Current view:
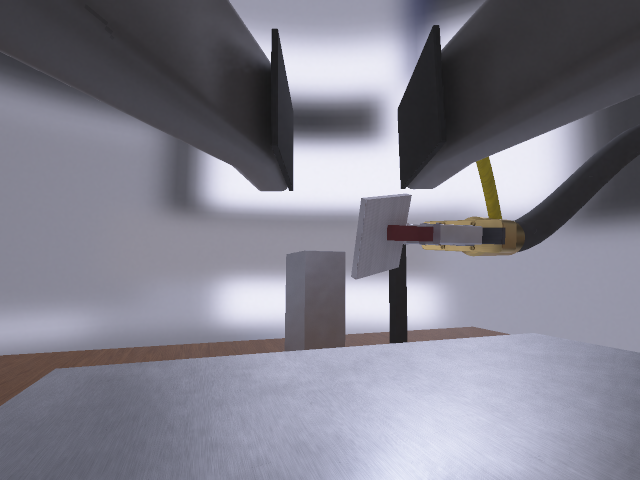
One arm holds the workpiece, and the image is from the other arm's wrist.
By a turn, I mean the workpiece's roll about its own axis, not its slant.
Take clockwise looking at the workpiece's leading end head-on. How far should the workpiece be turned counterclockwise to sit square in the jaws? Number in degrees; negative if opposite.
19

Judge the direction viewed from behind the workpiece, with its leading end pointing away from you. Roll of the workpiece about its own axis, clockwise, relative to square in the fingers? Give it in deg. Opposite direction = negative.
-19

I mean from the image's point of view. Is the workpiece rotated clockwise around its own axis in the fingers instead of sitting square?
yes

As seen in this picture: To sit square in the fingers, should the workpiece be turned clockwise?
no
